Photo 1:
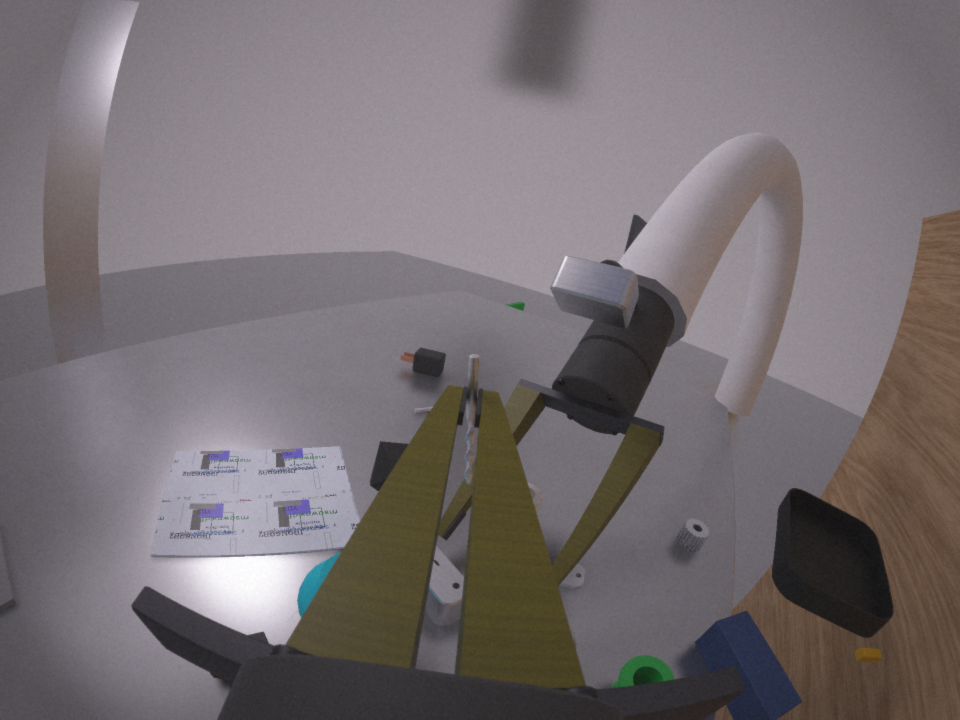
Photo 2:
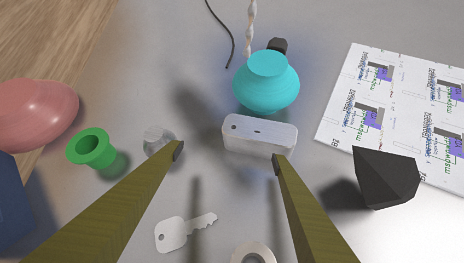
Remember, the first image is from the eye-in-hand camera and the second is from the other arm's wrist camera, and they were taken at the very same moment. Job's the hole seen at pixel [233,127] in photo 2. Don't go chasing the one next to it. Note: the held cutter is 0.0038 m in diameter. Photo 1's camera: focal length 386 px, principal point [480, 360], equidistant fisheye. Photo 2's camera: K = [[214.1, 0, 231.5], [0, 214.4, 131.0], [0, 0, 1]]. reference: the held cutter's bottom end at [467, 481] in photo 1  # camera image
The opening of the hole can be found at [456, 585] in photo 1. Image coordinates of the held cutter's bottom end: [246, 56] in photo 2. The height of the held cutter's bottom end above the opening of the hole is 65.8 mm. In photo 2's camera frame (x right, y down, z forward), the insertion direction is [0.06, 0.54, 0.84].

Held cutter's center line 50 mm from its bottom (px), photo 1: [473, 374]
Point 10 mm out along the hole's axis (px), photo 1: [459, 575]
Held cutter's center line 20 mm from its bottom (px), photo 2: [251, 12]
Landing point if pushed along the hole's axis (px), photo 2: [246, 131]
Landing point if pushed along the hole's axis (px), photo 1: [446, 571]
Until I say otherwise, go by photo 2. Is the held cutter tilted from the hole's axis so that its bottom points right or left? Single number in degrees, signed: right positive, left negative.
-7
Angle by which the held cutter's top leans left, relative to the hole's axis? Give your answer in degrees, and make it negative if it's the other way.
-7
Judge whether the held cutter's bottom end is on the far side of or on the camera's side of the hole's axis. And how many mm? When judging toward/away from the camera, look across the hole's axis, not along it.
Camera's side, 4.4 mm
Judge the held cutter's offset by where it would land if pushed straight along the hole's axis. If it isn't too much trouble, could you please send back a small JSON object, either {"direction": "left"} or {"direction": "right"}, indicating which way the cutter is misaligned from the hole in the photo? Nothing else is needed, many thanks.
{"direction": "right"}
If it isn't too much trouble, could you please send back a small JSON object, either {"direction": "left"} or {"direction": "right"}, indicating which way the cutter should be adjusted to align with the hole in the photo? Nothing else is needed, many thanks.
{"direction": "left"}
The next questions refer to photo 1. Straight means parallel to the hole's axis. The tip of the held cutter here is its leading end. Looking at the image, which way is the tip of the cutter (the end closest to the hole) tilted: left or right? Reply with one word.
right
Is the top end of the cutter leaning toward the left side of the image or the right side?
Left side
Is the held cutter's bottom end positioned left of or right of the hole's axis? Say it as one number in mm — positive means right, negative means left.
-6.5
